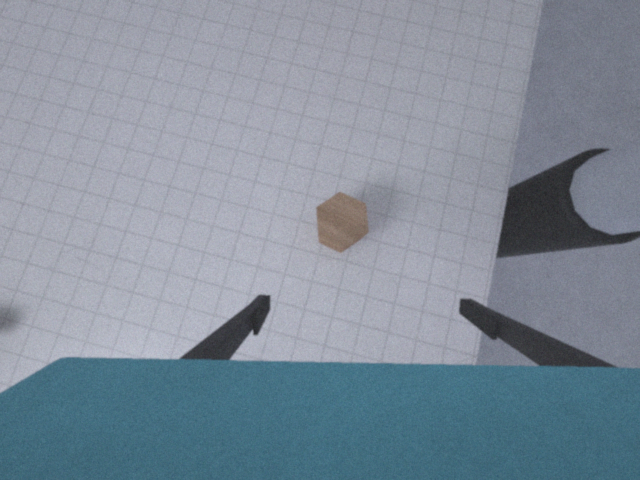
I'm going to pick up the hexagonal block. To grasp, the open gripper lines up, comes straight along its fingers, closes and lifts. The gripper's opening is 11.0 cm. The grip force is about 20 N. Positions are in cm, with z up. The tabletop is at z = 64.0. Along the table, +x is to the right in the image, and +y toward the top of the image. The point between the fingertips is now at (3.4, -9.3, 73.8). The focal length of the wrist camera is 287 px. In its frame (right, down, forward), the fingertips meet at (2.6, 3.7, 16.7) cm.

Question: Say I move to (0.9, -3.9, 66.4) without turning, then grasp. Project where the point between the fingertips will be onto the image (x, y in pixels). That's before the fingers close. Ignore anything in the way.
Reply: (320, 232)

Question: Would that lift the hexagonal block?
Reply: Yes.

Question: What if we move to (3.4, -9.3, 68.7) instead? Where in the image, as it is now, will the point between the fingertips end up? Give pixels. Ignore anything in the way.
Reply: (354, 298)

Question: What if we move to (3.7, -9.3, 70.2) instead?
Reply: (361, 299)

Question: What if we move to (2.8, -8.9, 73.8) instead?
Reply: (353, 297)

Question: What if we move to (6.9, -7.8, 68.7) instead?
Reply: (399, 278)
